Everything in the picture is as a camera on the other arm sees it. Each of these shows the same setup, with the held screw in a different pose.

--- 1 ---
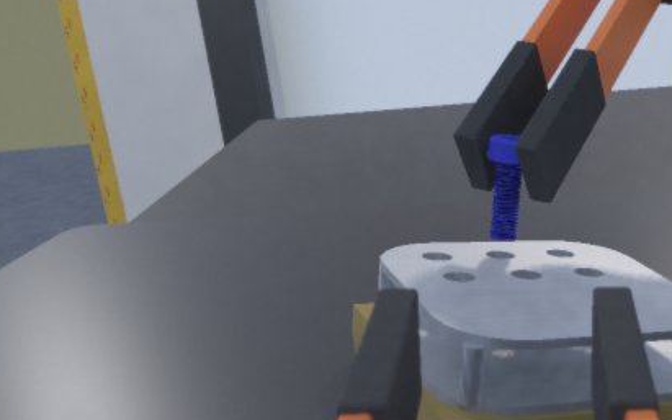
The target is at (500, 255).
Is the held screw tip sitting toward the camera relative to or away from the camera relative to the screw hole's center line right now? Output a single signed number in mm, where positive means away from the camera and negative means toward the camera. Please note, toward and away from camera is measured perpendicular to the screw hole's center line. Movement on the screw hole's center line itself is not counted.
0.0
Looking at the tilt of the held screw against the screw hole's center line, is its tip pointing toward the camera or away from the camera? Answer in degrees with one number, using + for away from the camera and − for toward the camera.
0
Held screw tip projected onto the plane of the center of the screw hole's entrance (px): (501, 255)
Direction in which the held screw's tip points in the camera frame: [-0.11, 0.97, 0.21]

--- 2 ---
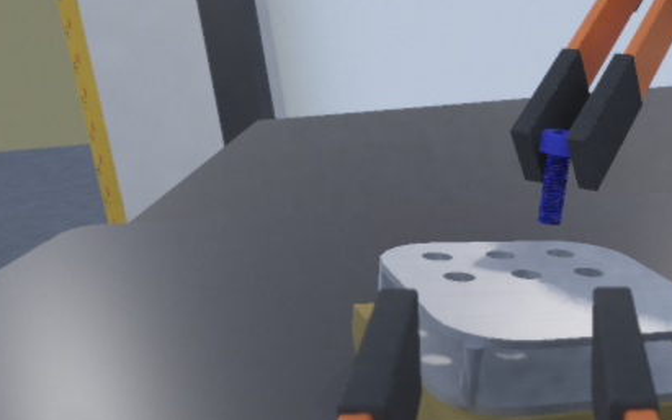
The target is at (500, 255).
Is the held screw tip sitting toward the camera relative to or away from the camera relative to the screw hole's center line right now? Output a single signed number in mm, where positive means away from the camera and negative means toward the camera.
+31.8
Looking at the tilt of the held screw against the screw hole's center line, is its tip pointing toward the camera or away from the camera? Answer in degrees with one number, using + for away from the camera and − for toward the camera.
+1
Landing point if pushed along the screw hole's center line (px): (547, 232)
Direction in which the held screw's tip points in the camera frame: [-0.15, 0.96, 0.23]

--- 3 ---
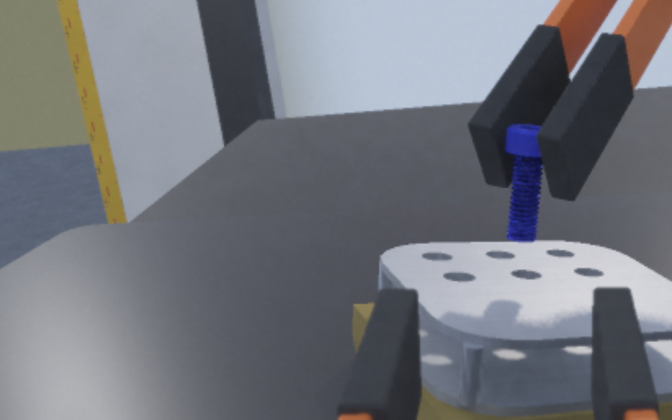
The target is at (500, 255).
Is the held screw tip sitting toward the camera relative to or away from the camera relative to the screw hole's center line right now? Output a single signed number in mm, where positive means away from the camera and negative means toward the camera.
-28.2
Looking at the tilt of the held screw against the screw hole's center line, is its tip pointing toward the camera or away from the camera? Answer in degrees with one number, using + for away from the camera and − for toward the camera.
0
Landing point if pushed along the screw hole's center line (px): (516, 285)
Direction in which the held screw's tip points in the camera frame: [-0.11, 0.97, 0.21]
